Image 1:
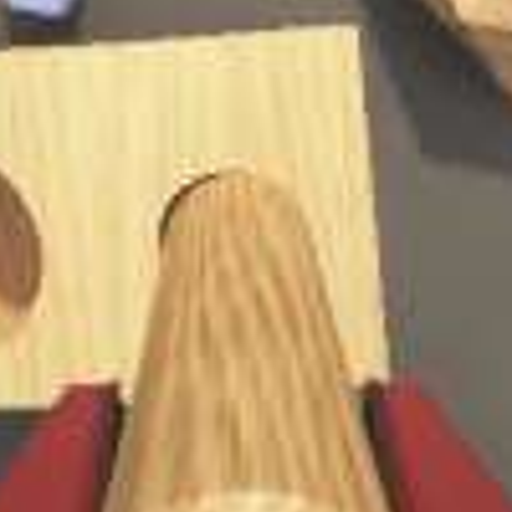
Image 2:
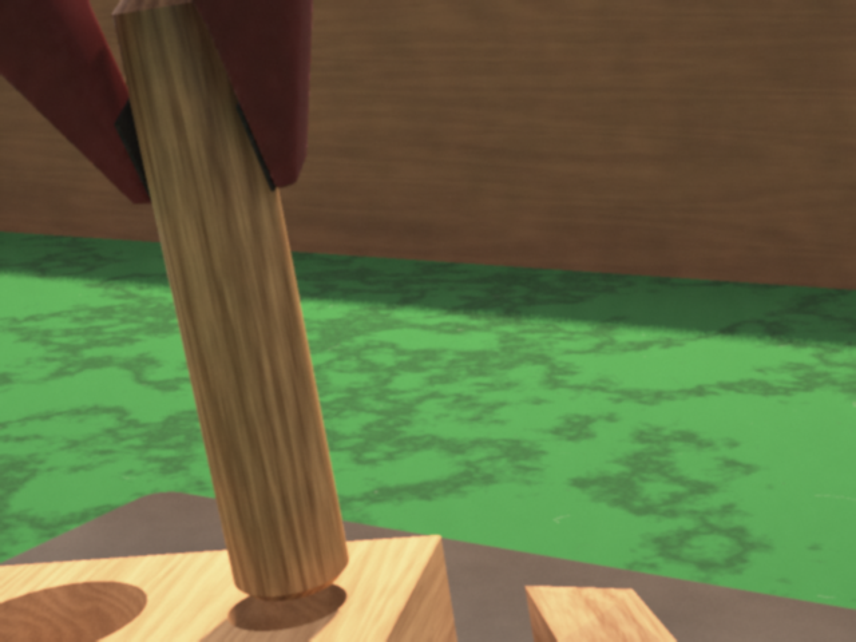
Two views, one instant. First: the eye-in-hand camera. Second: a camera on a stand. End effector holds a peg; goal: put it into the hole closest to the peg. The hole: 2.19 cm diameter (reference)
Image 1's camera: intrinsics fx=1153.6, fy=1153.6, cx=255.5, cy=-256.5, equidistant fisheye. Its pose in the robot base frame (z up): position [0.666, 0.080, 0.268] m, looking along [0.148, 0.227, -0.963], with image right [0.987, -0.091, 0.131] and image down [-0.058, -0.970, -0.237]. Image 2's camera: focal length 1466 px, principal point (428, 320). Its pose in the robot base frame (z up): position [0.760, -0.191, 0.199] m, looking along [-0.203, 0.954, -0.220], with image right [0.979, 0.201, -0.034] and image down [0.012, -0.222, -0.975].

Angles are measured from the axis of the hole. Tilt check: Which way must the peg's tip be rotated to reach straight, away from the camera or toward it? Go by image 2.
The tip must be rotated 3° toward the camera.

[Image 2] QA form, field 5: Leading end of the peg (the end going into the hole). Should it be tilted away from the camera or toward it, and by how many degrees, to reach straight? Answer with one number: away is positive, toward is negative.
-3°

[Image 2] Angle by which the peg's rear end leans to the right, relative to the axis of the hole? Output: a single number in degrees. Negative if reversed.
-1

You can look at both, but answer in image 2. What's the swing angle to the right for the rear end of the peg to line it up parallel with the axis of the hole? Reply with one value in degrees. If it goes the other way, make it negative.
1

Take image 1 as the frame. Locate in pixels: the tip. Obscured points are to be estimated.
(239, 238)

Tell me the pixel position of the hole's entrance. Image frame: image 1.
(229, 240)

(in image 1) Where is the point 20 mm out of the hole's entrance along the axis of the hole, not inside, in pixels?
(228, 268)

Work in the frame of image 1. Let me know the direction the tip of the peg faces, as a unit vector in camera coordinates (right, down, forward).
[-0.02, 0.17, 0.99]

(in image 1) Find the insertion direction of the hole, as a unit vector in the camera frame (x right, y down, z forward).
[-0.01, 0.23, 0.97]

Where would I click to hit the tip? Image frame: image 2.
(293, 579)

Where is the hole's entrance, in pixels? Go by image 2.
(287, 605)

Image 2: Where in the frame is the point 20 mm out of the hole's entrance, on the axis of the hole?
(268, 500)

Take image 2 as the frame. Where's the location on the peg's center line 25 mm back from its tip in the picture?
(267, 450)

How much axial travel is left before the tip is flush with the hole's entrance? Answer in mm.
4.5 mm

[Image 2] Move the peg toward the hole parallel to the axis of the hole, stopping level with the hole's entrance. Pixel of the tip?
(297, 602)

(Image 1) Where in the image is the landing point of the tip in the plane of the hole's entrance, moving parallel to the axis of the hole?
(239, 232)

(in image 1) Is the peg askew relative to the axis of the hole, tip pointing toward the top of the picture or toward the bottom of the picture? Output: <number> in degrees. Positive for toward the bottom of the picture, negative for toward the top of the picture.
-4

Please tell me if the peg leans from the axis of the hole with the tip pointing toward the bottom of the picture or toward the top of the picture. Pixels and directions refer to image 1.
up
